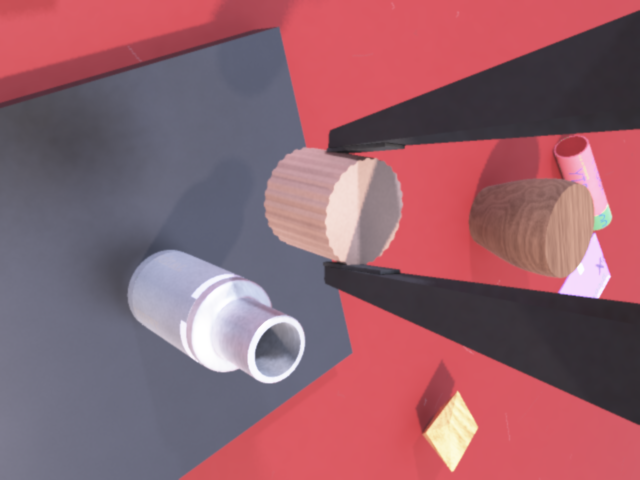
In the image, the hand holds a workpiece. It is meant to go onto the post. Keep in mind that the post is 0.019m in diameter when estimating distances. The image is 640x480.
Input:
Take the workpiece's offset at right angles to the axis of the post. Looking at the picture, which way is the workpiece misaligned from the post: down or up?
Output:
Up
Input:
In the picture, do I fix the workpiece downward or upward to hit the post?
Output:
Fix it downward in the picture.
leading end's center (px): (304, 197)
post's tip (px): (278, 349)
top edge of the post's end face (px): (290, 316)
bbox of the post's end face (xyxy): [248, 316, 305, 383]
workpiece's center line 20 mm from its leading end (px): (359, 211)
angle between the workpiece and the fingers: 11 deg
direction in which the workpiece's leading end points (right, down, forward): [-0.66, -0.21, 0.72]
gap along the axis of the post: 2.5 mm
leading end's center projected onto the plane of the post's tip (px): (298, 195)
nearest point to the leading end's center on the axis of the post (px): (283, 352)
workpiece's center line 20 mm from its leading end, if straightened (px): (357, 208)
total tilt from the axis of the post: 2 deg
